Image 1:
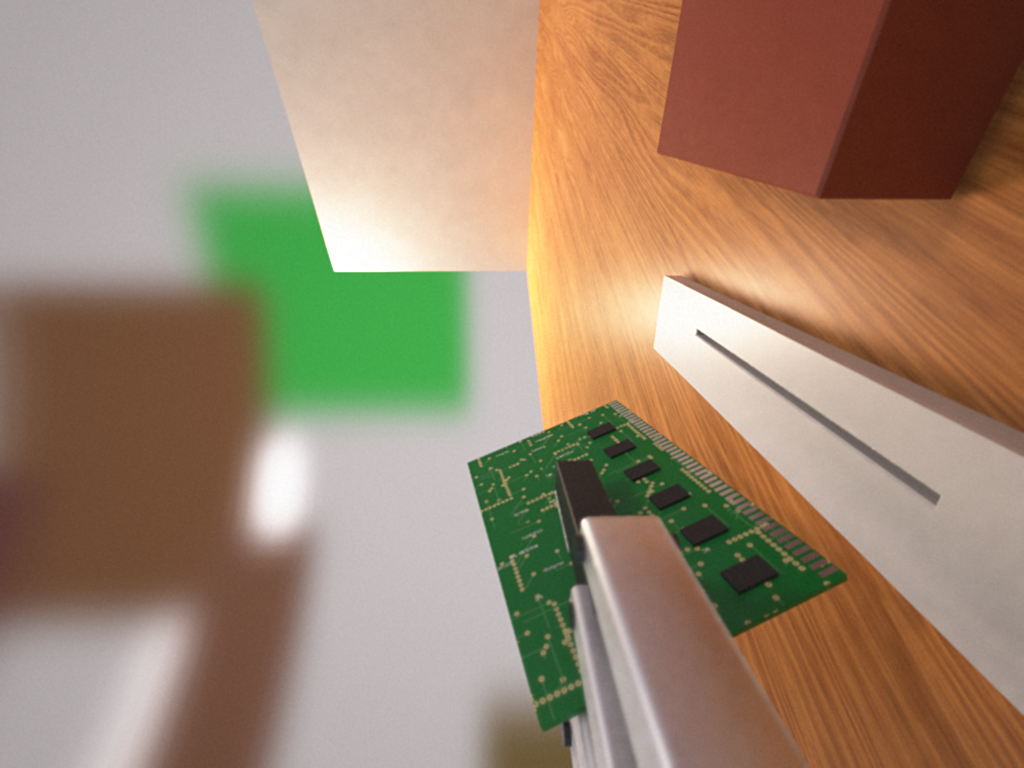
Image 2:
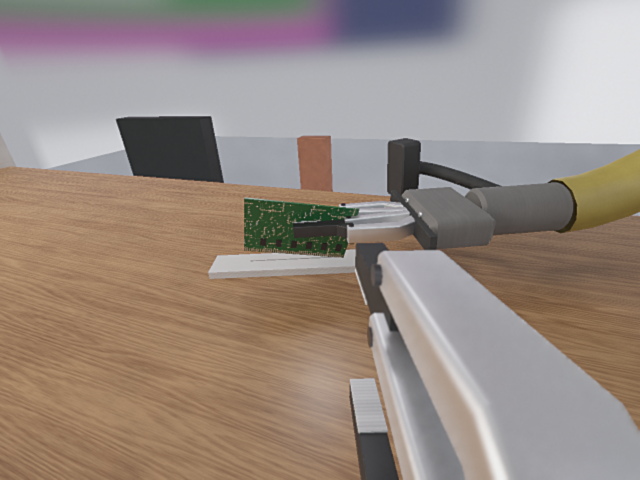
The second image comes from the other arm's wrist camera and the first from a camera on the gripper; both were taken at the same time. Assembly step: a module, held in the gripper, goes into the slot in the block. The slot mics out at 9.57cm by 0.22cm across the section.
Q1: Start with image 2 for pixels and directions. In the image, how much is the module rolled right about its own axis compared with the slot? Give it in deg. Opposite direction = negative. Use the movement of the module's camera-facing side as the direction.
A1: 4.0
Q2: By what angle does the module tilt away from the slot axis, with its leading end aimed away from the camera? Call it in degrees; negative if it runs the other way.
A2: 19.4
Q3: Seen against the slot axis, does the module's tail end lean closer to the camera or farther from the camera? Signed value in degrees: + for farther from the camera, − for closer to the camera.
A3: -19.4
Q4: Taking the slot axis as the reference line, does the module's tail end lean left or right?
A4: Right
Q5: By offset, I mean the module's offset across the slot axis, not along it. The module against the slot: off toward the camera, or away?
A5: toward the camera
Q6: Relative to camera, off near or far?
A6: Near
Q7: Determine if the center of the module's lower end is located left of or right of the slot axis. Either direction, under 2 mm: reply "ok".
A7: ok
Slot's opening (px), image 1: (771, 385)
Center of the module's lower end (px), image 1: (691, 458)
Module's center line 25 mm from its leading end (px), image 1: (613, 493)
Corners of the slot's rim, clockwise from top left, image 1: (698, 330), (928, 488), (923, 499), (697, 336)
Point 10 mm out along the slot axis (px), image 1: (734, 385)
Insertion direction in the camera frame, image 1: [1.00, -0.01, 0.03]
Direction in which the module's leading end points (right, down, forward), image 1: [0.92, -0.37, 0.10]
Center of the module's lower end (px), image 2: (294, 253)
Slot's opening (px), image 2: (296, 258)
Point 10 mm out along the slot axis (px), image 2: (295, 250)
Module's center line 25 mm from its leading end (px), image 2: (298, 235)
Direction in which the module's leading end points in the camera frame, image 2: [-0.17, 0.69, 0.70]
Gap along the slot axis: 18.3 mm
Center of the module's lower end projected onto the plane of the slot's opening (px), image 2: (296, 270)
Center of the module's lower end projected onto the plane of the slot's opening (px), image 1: (754, 457)
